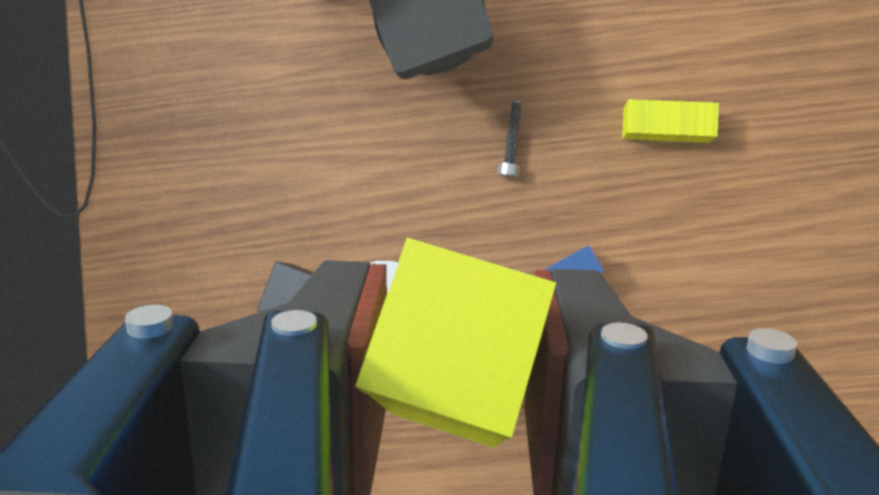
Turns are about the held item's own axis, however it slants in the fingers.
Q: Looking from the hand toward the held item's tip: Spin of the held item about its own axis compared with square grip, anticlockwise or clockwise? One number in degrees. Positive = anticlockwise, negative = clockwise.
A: -15
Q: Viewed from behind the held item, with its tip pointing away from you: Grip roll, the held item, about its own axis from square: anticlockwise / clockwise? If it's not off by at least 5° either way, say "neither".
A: clockwise
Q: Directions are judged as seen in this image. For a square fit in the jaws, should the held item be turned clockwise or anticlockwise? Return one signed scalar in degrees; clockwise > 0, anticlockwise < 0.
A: -15
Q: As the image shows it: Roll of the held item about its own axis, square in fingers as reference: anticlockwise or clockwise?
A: clockwise
